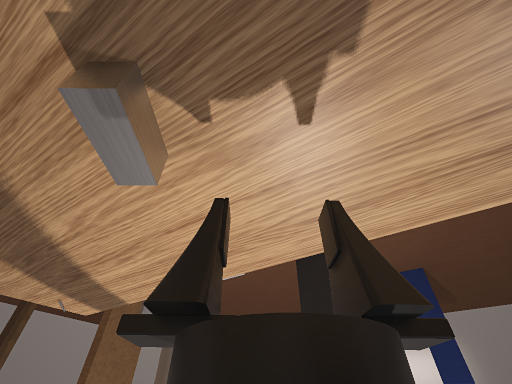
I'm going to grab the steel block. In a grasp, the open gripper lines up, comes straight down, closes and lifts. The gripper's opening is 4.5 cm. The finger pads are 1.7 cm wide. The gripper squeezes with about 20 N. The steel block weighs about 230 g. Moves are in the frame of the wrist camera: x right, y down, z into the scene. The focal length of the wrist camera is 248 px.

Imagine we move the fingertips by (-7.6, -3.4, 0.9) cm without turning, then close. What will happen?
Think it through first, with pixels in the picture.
Open fingertips: (86, 142) and (172, 144)
Their height above the table: 1.1 cm
Way in: clear.
The fingers overlap it by 1.4 cm from their tips.
Width at the pads: 2.1 cm
Once gripped, the pads press on it head-on.
Weight: about 230 g
Center of mass: (125, 129), 1.0 cm horizontally from the middle of where it's gripped
The pads can hold that.
Answer: It's held firmly, and lifts cleanly.

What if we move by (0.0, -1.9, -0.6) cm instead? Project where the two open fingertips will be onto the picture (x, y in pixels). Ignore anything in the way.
(228, 168) and (324, 170)

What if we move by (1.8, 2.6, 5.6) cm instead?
(262, 239) and (325, 240)

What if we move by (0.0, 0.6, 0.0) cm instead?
(229, 219) and (321, 221)

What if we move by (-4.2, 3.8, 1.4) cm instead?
(156, 275) and (239, 276)

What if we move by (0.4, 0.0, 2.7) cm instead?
(240, 205) and (315, 206)

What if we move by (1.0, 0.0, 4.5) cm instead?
(251, 203) and (317, 205)

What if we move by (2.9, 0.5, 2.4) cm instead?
(283, 213) and (359, 215)
